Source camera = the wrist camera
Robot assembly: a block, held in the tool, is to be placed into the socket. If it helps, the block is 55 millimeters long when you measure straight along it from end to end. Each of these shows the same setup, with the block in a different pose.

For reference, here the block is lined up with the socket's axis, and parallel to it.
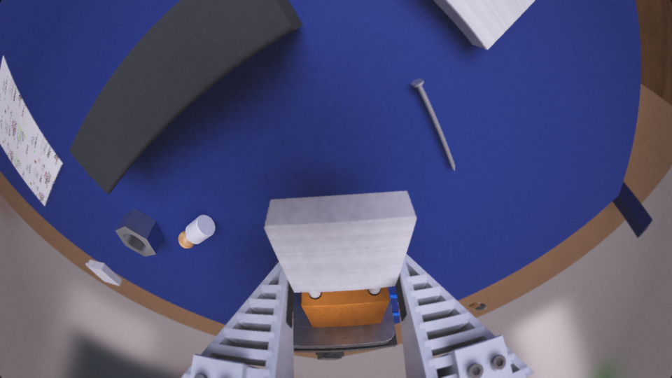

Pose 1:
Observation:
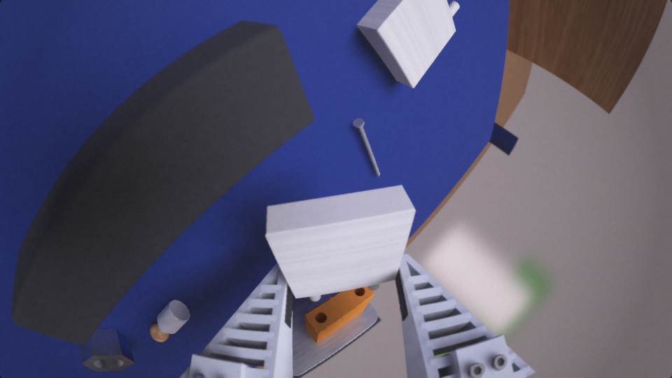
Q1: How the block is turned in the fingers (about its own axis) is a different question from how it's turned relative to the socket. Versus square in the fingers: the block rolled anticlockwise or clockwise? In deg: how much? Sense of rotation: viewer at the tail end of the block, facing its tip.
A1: anticlockwise, 8°

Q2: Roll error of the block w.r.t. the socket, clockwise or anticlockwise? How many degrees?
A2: clockwise, 28°

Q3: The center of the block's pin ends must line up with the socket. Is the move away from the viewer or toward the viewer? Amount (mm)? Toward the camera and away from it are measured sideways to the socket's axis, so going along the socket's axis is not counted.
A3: away, 2 mm

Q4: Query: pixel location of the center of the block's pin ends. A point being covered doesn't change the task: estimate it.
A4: (344, 291)

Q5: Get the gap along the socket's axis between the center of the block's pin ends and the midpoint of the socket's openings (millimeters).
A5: 24 mm

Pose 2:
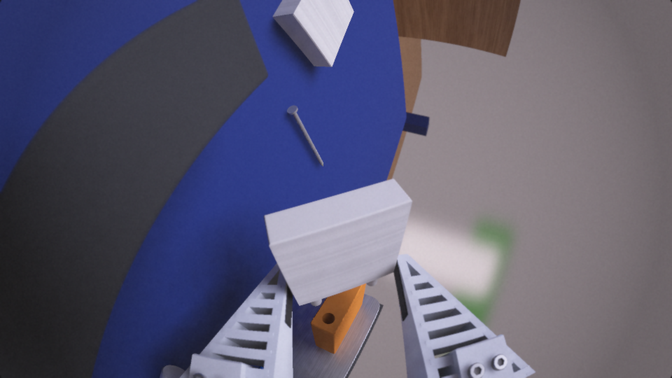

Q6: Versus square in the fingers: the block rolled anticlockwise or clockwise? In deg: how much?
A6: anticlockwise, 18°

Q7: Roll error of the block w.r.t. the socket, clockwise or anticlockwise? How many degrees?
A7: clockwise, 43°

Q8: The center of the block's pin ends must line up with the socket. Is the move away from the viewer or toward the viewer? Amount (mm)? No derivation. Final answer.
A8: away, 3 mm

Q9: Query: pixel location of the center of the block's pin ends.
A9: (344, 291)

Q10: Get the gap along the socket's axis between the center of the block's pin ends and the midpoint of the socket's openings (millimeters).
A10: 12 mm

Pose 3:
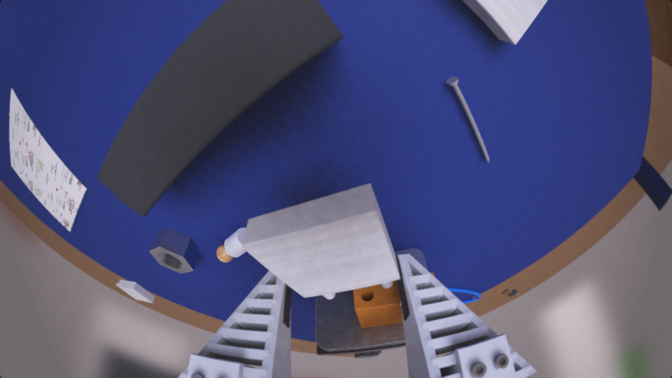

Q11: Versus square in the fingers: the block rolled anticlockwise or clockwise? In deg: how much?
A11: 0°

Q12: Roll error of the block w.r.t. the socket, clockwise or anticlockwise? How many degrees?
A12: 0°

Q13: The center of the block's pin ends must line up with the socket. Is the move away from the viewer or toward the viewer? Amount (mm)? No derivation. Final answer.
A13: 0 mm

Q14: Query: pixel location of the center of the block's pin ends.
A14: (358, 289)

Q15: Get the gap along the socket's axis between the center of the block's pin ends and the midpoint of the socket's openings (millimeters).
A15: 5 mm

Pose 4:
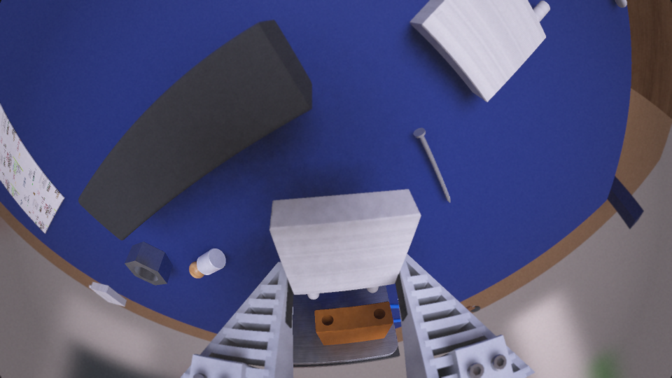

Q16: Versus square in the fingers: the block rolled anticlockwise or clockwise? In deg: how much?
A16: anticlockwise, 4°

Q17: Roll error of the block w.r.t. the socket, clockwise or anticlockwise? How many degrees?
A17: anticlockwise, 1°

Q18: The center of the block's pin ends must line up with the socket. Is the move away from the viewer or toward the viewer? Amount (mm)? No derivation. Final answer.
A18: toward, 6 mm

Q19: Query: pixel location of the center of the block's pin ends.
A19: (343, 291)

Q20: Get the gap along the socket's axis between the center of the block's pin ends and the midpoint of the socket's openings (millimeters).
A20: 20 mm

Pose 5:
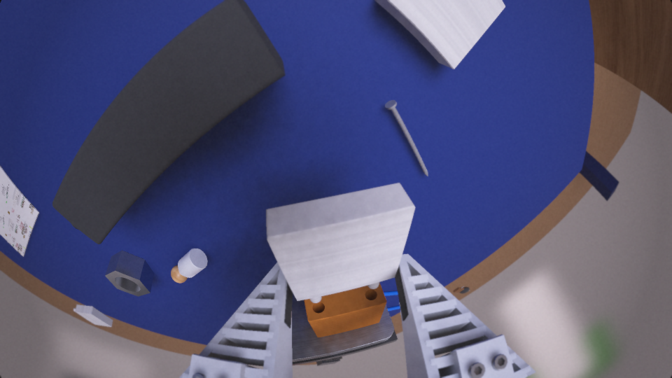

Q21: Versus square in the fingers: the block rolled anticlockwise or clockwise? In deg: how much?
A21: anticlockwise, 11°

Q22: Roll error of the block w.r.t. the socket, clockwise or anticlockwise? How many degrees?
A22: 0°

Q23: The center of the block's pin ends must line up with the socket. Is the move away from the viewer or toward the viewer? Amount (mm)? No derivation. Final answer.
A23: 0 mm

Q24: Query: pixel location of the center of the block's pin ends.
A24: (344, 291)

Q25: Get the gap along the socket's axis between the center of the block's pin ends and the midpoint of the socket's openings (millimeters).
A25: 12 mm
